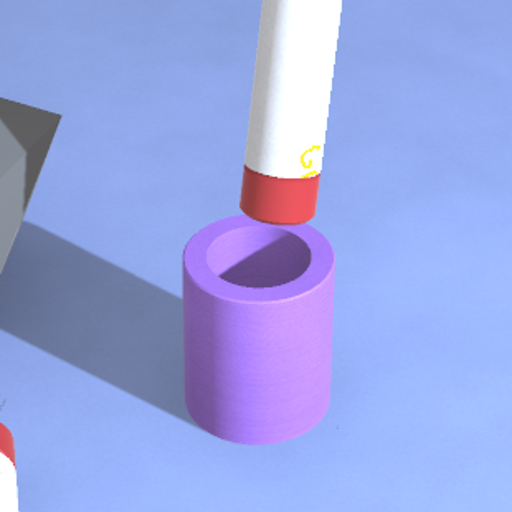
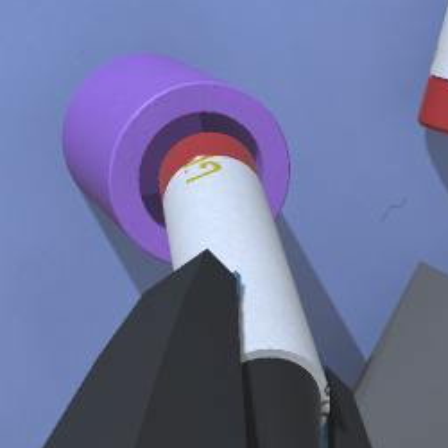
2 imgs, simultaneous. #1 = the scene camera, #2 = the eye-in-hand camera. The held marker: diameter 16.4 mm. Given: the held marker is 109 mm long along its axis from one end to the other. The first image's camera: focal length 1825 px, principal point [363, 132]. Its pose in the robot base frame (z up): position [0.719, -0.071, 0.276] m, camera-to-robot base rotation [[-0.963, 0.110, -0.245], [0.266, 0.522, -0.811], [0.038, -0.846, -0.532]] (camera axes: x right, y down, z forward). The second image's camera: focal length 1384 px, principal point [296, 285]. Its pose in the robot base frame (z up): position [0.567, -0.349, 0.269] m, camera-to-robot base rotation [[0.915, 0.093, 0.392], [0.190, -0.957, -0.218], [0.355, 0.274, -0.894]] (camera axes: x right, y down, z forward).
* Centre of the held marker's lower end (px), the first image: [276, 213]
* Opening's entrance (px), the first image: [259, 256]
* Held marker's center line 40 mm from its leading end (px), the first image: [298, 33]
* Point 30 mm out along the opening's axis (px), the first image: [260, 140]
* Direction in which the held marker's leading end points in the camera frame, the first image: [-0.13, 0.95, 0.29]
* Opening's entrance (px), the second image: [202, 176]
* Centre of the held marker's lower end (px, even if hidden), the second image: [207, 175]
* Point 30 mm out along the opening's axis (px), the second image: [258, 215]
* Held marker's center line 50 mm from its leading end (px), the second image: [244, 324]
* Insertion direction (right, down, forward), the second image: [-0.36, -0.27, 0.89]
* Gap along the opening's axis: 12 mm
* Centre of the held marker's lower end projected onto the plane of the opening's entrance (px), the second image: [186, 161]
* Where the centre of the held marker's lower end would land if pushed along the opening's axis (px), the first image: [276, 260]
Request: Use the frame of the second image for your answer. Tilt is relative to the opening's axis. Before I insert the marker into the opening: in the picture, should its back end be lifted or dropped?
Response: Lifted
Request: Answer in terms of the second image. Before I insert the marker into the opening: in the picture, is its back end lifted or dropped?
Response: Dropped
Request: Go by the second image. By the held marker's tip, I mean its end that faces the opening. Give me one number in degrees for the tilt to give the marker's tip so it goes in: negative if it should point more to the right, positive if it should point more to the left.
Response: +11°
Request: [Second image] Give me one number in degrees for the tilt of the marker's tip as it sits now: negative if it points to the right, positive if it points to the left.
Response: -11°
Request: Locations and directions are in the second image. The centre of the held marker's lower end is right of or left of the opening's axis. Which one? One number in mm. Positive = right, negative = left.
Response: -3
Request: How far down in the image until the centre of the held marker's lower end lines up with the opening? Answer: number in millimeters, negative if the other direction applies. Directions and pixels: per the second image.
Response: 3
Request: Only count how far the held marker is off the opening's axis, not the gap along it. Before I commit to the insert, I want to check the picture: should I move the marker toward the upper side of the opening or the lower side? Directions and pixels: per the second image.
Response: Move it toward the lower side in the picture.
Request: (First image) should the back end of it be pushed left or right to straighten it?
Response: left
